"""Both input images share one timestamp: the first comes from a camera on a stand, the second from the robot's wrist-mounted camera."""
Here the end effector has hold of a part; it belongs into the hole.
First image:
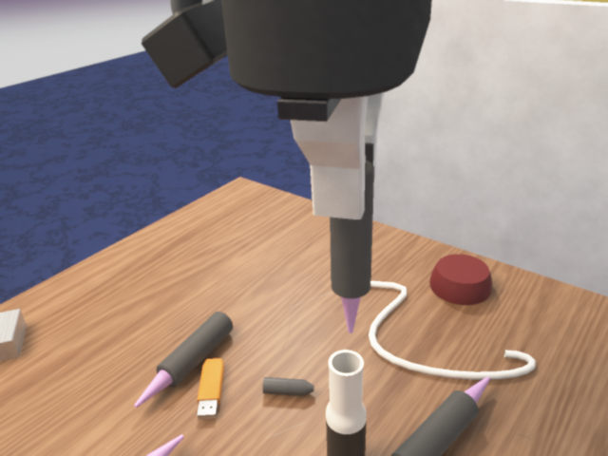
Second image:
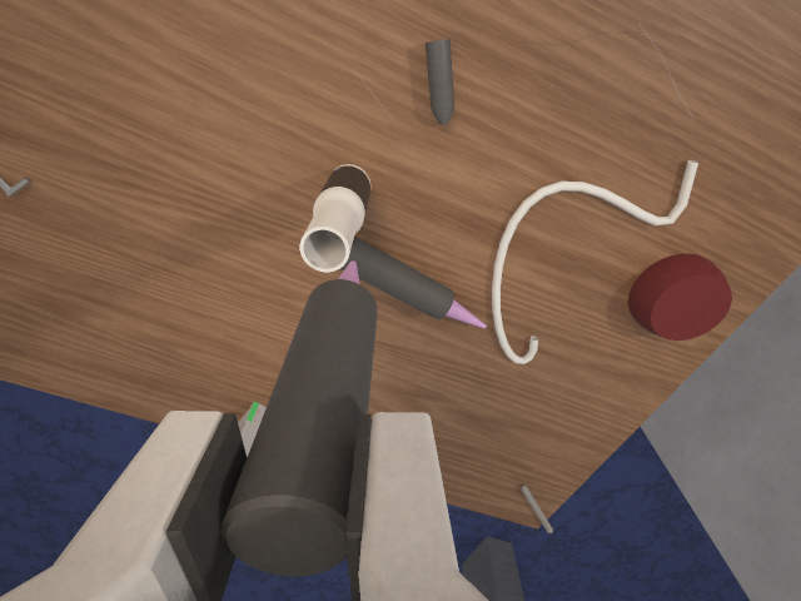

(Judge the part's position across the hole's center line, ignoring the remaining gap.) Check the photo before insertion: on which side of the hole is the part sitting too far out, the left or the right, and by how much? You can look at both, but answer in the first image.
The right, 2.4 mm
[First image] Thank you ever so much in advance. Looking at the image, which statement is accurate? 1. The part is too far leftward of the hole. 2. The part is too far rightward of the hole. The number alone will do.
2
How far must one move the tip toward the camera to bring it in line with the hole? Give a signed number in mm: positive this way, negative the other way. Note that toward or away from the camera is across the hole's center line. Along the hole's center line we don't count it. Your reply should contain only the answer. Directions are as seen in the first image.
+11.0
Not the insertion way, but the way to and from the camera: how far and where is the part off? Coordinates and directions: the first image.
11.0 mm too far from the camera
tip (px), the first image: (350, 331)
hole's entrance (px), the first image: (346, 362)
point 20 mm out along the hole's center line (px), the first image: (346, 333)
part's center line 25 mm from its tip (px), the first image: (350, 294)
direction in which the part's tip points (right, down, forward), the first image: [0.04, 0.85, 0.52]
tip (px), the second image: (353, 264)
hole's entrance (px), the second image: (324, 249)
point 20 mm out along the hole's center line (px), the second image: (314, 275)
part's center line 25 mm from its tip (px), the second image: (344, 301)
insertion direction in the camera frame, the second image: [0.01, -0.50, 0.86]
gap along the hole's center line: 11.1 mm
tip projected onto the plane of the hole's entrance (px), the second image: (356, 250)
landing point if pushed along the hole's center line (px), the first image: (350, 347)
